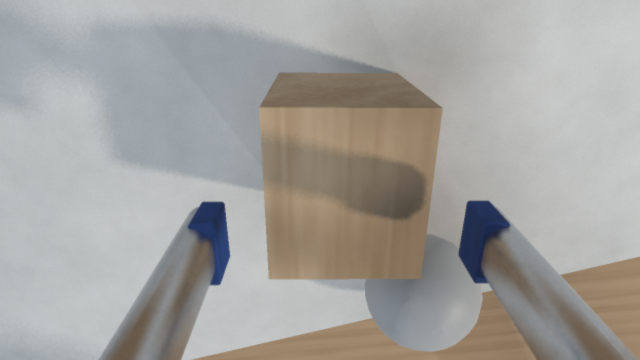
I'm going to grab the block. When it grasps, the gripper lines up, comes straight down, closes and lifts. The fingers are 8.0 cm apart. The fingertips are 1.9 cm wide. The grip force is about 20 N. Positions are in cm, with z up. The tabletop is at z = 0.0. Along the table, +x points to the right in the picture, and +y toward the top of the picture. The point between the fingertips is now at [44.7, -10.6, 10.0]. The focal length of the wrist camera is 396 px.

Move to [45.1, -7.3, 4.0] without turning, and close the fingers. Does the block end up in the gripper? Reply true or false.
true
